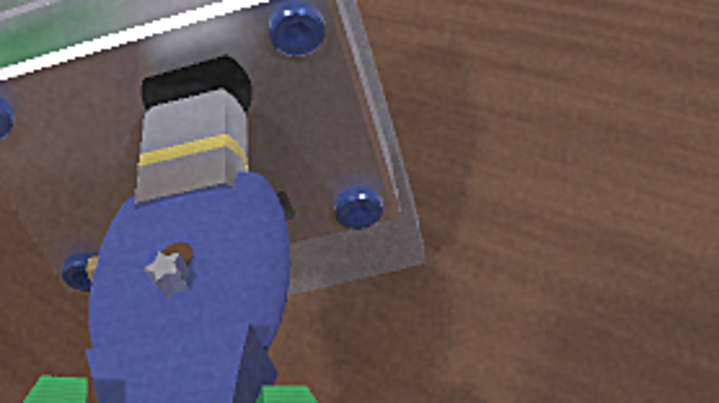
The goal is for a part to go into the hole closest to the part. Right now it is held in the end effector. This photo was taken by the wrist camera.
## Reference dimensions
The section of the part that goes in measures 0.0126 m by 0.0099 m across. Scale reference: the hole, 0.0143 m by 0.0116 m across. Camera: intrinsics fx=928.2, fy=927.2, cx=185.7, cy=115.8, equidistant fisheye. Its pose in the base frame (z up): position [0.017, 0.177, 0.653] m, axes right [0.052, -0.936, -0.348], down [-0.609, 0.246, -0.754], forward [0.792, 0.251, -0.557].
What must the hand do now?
Swing the part's rear end 4.5° toward the viewer, pivoting on its tip. Then slide it straight in.
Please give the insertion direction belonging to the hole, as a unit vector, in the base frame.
[1.00, 0.01, 0.00]
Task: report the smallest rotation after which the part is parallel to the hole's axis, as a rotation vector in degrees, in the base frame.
[0, 4, 2]
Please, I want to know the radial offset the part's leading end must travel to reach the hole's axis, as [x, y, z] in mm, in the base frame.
[0.0, 0.2, -0.3]
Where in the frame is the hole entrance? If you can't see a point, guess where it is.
(196, 93)
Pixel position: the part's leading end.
(195, 116)
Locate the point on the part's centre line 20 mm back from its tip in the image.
(189, 239)
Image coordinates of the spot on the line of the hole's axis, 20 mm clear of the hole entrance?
(191, 198)
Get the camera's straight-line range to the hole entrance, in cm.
11.9 cm
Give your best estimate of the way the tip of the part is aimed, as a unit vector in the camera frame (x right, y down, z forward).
[0.04, -0.67, 0.75]
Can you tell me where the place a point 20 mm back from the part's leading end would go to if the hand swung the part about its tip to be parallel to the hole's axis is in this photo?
(189, 229)
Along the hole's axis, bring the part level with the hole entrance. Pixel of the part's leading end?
(197, 91)
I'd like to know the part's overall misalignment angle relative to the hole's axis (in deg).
4.5
